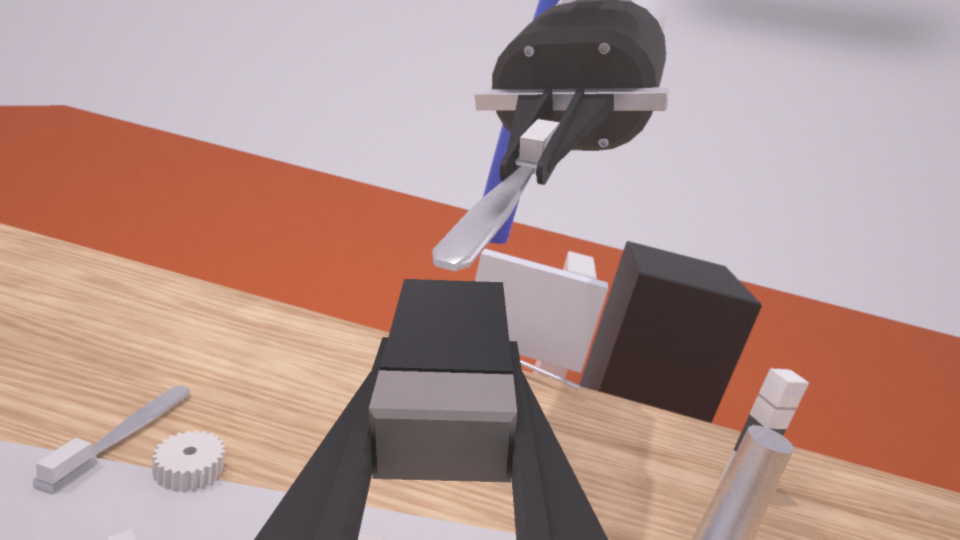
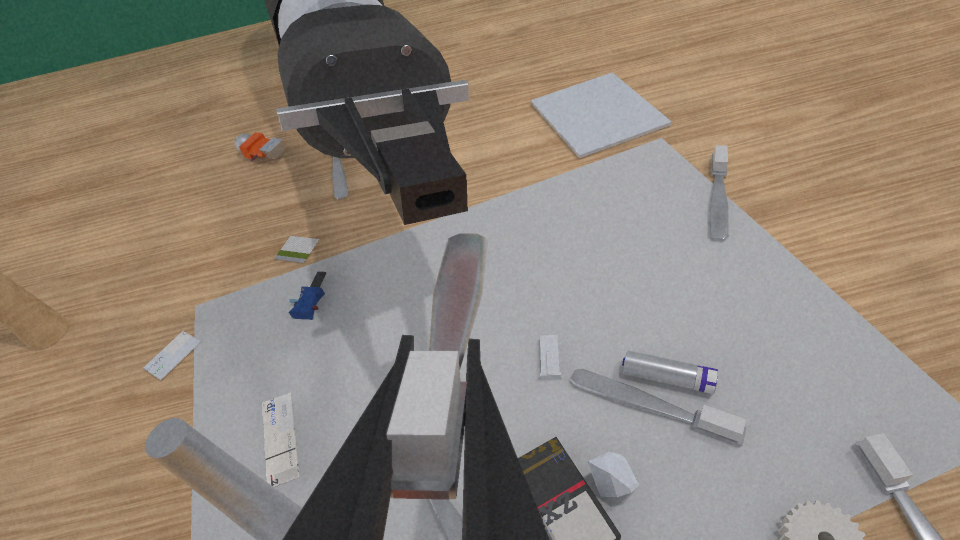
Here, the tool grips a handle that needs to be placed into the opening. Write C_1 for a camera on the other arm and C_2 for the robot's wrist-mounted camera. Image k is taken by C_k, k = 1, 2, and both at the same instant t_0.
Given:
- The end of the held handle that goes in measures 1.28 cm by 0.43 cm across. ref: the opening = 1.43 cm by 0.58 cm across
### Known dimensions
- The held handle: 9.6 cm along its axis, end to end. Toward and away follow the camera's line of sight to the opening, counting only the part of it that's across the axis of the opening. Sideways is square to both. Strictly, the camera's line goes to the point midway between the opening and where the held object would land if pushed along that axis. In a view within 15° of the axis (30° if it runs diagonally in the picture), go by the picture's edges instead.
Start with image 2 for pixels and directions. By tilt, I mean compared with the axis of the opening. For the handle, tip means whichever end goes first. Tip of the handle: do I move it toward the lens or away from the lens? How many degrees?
Toward the lens, 20°
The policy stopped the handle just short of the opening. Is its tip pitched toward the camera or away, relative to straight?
Its tip is pitched away from the camera.
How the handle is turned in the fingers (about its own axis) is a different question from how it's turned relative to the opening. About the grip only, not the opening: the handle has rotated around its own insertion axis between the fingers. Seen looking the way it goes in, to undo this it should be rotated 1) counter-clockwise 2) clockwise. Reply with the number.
2
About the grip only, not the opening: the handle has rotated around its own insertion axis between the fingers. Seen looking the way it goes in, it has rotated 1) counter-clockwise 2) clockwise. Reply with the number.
1
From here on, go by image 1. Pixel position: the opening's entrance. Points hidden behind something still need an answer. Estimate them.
(453, 308)
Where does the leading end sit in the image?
(445, 265)
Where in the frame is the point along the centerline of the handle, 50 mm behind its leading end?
(508, 191)
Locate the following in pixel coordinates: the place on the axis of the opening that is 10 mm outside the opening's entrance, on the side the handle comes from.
(454, 289)
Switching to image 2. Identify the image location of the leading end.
(468, 237)
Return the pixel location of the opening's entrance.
(435, 200)
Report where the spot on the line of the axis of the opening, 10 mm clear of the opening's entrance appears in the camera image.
(444, 214)
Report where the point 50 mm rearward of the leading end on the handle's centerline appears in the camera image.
(451, 328)
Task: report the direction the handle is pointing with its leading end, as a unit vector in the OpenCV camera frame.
[0.06, -0.48, 0.88]
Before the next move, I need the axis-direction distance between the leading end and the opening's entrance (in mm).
25.1 mm
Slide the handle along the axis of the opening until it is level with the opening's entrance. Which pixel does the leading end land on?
(443, 198)
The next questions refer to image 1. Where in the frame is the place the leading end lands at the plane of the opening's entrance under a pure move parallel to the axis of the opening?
(440, 307)
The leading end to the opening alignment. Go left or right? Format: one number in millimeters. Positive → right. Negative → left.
3.2
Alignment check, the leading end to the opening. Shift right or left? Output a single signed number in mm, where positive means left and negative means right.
-3.2
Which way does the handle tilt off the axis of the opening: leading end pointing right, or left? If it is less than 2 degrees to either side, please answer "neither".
left
